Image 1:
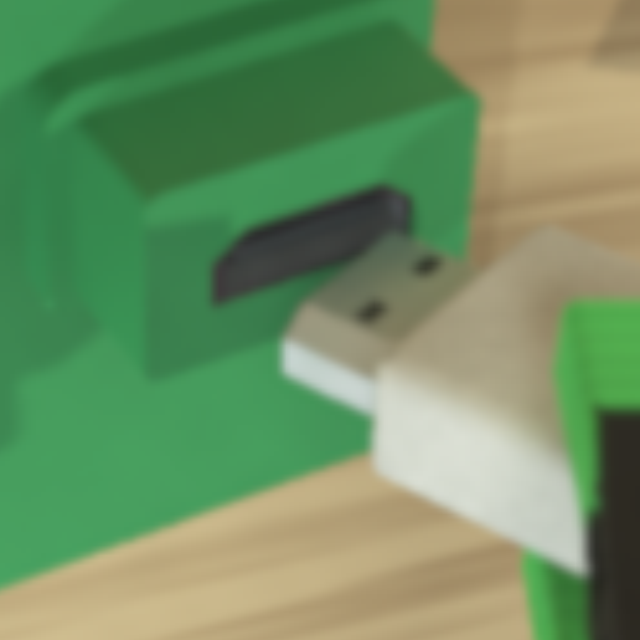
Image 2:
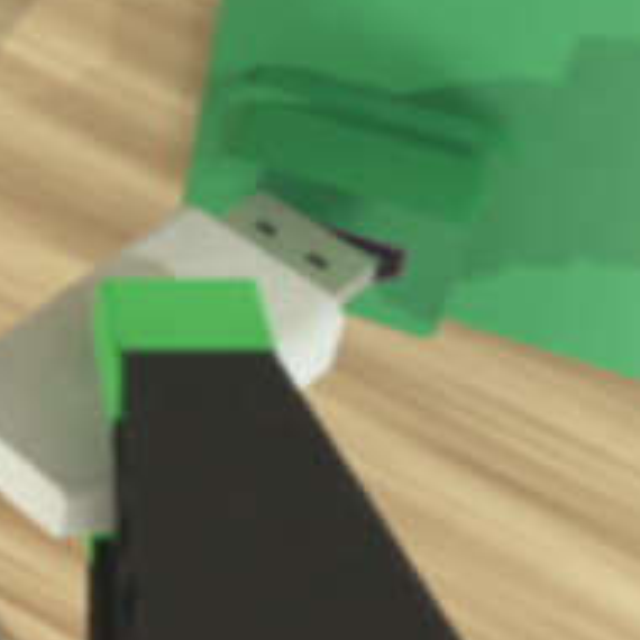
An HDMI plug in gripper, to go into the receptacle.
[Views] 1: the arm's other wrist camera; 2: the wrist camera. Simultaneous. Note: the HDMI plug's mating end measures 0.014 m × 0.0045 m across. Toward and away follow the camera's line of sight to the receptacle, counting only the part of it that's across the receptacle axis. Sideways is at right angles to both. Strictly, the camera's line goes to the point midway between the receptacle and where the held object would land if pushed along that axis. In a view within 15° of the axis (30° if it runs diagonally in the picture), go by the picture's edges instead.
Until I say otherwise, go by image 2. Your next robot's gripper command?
Swing the HDMI plug's back end 22° to the right and 5° toward the viewer, pivoting on its tip. Shift the HDMI plug 1.3 mm to the right and 2.8 mm away from the viewer. Then push it straight in.

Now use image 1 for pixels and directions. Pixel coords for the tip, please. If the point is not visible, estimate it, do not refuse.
(345, 291)

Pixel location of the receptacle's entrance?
(313, 238)

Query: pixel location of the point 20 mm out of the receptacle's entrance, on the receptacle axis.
(483, 419)

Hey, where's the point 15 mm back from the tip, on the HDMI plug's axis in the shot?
(538, 380)

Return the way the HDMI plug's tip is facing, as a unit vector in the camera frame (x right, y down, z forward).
[-0.76, -0.38, 0.52]

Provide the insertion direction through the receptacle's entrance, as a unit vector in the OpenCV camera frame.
[-0.46, -0.58, 0.68]

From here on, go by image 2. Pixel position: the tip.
(315, 240)

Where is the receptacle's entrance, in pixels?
(326, 248)

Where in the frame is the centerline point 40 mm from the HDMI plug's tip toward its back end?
(31, 452)

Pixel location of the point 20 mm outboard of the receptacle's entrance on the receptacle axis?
(269, 377)

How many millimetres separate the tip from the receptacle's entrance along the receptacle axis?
2.7 mm

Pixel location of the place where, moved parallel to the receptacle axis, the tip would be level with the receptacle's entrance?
(322, 224)

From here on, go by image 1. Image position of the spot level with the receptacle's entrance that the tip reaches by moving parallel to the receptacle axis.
(324, 268)

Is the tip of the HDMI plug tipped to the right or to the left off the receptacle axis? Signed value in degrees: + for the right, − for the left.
-20
